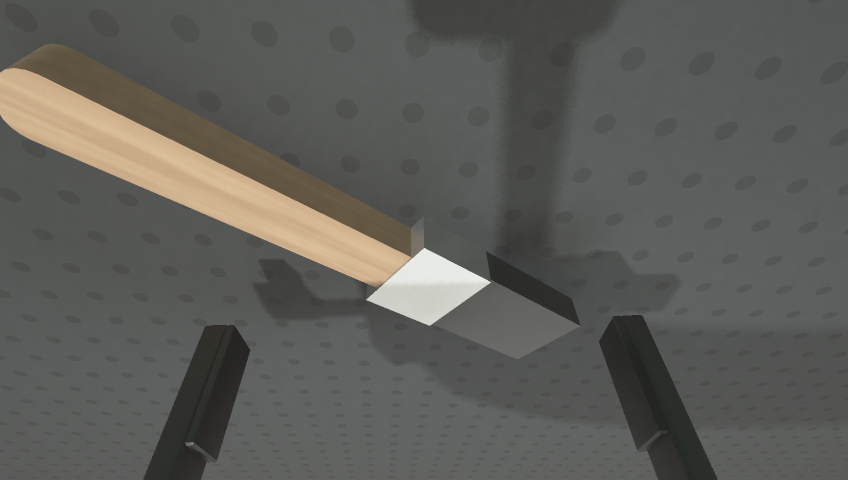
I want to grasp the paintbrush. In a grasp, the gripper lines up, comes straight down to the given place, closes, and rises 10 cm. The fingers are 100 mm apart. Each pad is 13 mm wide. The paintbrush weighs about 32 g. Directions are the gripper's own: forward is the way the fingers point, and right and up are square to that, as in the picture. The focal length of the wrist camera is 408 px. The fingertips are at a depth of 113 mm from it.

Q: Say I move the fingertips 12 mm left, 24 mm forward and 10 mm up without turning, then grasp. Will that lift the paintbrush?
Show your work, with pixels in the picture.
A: Open fingertips: [215, 248] and [548, 240]
Their height above the table: 6 mm
Way in: clear.
The fingers overlap it by 7 mm from their tips.
Width at the pads: 53 mm
Once gripped, the pads press on it about 5° from head-on.
Weight: about 32 g
Center of mass: [386, 255], 4 mm horizontally from the middle of where it's gripped
The pads can hold that.
Answer: Yes.
